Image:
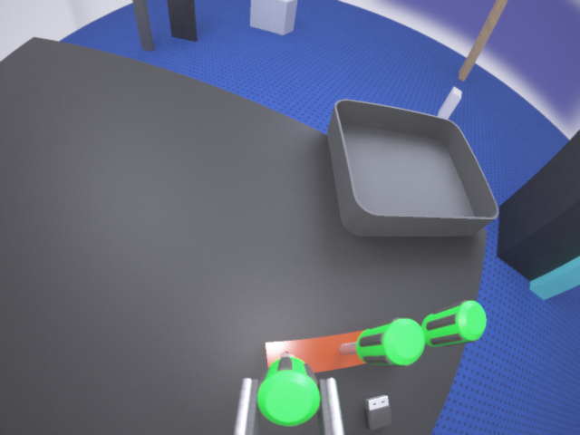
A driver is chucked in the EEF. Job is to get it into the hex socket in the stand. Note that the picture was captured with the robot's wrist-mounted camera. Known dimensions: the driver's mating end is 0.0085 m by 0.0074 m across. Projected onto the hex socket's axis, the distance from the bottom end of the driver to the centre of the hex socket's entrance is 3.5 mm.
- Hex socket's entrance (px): (286, 357)
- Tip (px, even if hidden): (288, 358)
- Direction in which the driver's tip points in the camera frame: [0.00, 0.37, 0.93]
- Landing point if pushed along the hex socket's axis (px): (288, 357)
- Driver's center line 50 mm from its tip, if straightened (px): (299, 359)
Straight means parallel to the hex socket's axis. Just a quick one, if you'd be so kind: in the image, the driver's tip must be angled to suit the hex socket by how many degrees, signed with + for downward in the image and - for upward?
+8°
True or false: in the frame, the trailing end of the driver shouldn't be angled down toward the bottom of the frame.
True
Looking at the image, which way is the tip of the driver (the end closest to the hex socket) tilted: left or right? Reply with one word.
right
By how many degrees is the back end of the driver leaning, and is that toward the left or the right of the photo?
6°, toward the left.
